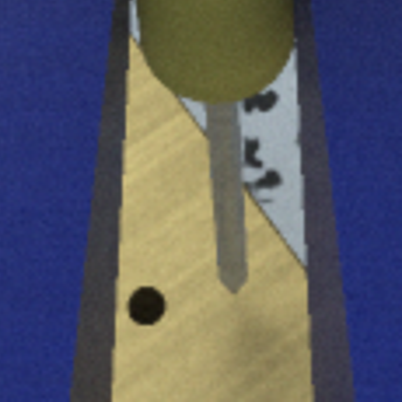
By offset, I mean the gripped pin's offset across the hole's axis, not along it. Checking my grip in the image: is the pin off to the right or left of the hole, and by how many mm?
Right, 6.4 mm
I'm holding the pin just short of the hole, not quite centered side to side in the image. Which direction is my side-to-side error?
Rightward.
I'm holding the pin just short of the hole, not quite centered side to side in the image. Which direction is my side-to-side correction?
Leftward.
